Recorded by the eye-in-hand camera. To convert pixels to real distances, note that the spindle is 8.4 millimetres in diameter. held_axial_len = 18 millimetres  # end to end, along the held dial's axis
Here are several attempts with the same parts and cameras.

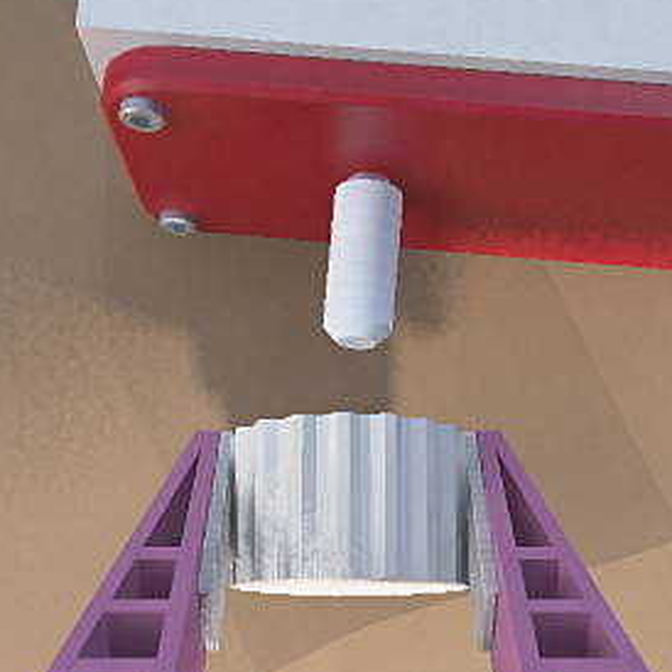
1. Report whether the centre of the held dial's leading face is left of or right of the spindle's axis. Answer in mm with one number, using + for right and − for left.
0
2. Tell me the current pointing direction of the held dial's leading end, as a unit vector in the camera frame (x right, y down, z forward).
[0.00, -0.99, 0.17]

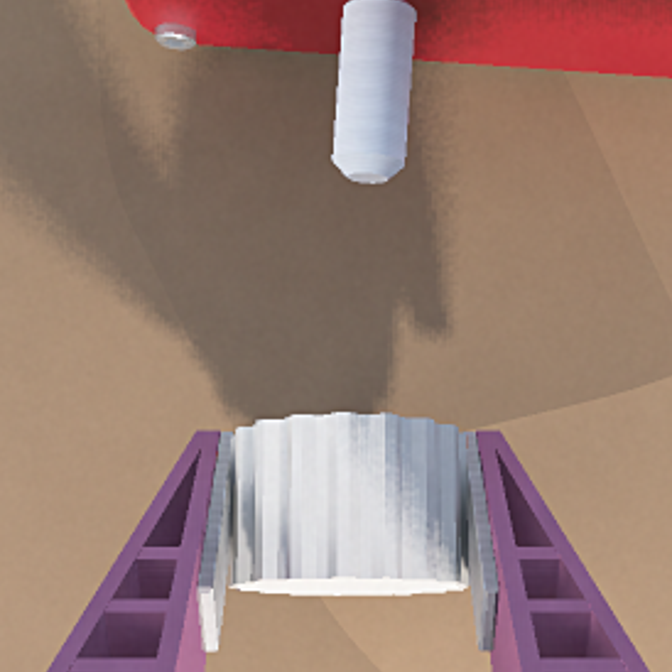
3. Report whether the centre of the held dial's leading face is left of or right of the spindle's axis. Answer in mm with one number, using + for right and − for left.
0
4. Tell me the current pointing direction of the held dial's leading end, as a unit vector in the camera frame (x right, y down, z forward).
[0.00, -0.99, 0.17]
